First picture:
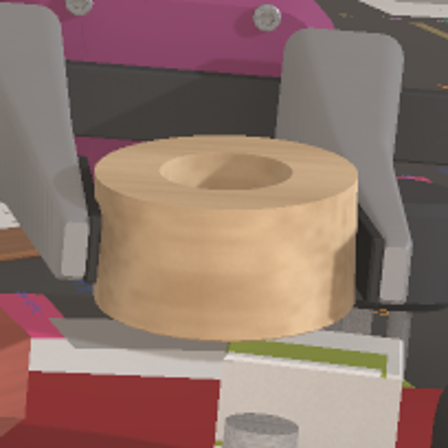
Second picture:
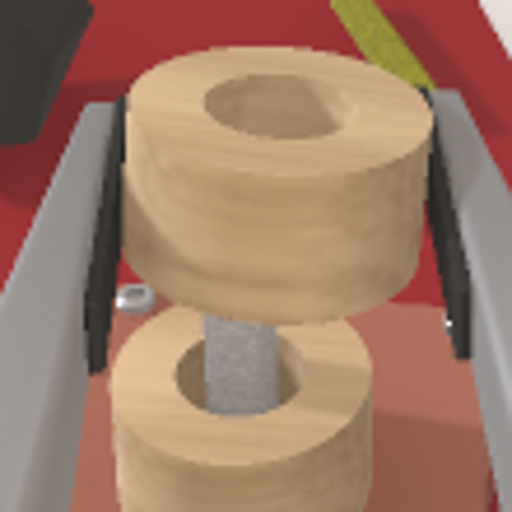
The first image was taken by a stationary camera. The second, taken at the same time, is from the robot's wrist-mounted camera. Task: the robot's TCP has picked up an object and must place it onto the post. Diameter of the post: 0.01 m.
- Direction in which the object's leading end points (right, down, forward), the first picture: [-0.01, 0.97, 0.23]
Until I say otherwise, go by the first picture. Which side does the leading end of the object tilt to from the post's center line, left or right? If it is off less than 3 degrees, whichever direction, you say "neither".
Right
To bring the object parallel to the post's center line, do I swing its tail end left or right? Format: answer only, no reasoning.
Right
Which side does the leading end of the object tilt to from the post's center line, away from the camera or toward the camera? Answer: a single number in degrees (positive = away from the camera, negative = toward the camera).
6
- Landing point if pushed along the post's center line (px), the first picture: (215, 387)
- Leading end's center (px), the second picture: (270, 243)
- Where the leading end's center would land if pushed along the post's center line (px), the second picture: (273, 330)
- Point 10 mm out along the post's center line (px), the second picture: (234, 190)
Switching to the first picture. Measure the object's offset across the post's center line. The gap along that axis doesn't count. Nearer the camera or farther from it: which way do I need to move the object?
Nearer the camera.
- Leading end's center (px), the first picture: (224, 297)
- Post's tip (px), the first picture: (262, 424)
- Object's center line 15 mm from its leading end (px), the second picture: (278, 130)
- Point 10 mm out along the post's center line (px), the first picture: (269, 351)
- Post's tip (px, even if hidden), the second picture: (236, 253)
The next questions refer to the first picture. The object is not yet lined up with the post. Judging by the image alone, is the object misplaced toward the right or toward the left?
Toward the left
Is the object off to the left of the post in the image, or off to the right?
It's off to the left.
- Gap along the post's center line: 12.9 mm
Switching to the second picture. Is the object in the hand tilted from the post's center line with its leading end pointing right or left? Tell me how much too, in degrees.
Left, 5 degrees
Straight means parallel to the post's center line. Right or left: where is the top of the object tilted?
right
